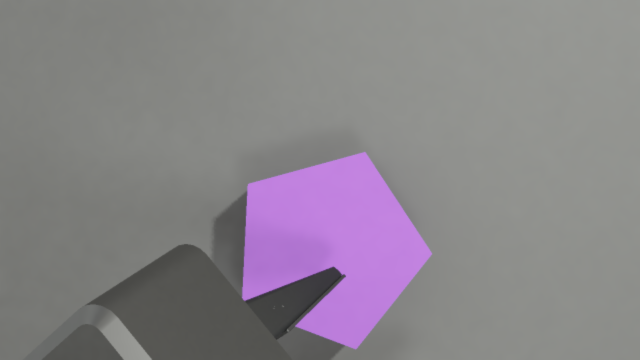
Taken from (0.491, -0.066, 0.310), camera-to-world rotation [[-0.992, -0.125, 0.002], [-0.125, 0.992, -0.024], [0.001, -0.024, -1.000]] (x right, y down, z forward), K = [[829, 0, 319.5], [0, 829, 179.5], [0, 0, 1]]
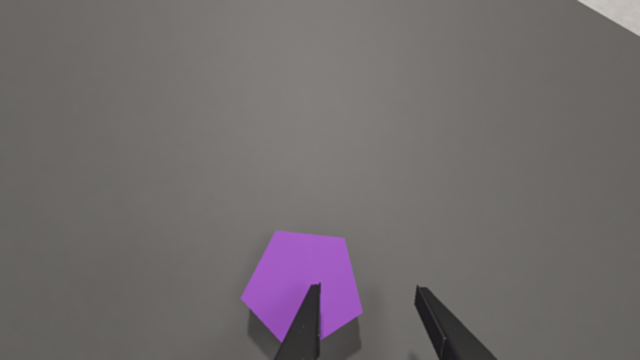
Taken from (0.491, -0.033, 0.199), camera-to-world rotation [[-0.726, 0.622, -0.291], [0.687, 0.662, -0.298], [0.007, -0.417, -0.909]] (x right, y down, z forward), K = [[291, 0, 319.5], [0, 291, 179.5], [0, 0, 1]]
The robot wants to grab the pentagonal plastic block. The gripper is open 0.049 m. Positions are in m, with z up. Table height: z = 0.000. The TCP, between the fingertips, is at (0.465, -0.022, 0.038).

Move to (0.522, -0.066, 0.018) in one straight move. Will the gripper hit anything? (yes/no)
yes

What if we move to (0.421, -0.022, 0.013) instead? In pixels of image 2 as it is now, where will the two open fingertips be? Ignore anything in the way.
(370, 243) and (447, 245)

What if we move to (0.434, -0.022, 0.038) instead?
(361, 250) and (451, 252)

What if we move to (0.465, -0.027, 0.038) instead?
(314, 285) and (408, 287)

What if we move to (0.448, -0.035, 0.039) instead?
(327, 249) and (417, 252)

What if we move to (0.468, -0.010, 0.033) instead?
(332, 313) and (427, 315)
